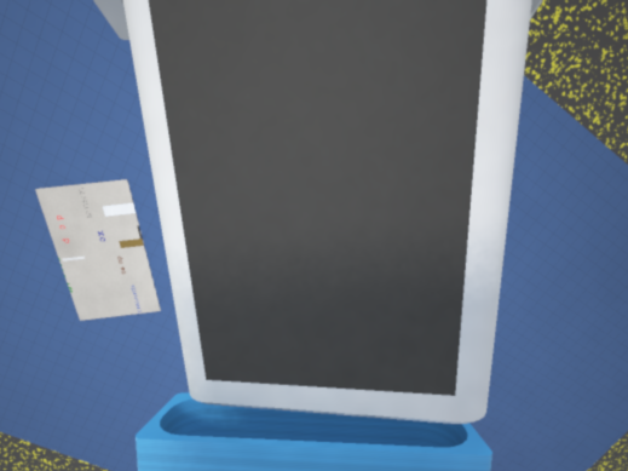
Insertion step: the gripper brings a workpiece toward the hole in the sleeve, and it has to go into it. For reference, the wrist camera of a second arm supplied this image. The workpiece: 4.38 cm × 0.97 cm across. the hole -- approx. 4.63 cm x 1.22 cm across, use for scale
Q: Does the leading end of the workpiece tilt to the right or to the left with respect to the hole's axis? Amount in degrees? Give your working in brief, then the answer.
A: Leading end at [327, 398]
50 mm back along its center line: [311, 11]
If it were straight, that would be at [332, 43]
The difference has a component of 21.3 px to the left
At about 8.15 px/mm, that's 21.3 / 8.15 = 2.6 mm
Its back end leans asin(2.6 / 50) = 3° that way, so its leading end points to the right
Answer: right, 3°
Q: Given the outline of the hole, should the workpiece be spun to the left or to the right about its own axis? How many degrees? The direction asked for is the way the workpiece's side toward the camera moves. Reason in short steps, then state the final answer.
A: Across its leading end, its midline runs from [203, 389] to [472, 408]
Matched to the hole, that would run from [196, 399] to [466, 397]
So it's rolled about 8° to the left
Answer: right, 8°
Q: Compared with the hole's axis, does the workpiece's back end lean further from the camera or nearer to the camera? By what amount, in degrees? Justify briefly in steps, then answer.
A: If it were straight, the workpiece would be seen about 65° from end-on
It's seen about 56° from end-on
Its back end leans 65 - 56 = 9° nearer to the camera, so its leading end points further from the camera
Answer: nearer, 9°
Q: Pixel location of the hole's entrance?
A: [309, 418]
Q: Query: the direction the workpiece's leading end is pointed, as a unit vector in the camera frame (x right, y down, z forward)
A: [0.06, 0.96, 0.28]
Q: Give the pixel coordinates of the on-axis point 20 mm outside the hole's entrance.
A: [310, 291]
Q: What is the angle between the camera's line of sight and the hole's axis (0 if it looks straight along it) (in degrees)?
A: 62°
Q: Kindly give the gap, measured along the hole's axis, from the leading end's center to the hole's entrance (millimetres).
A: 3.5 mm
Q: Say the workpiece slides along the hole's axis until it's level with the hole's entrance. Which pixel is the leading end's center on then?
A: [326, 419]
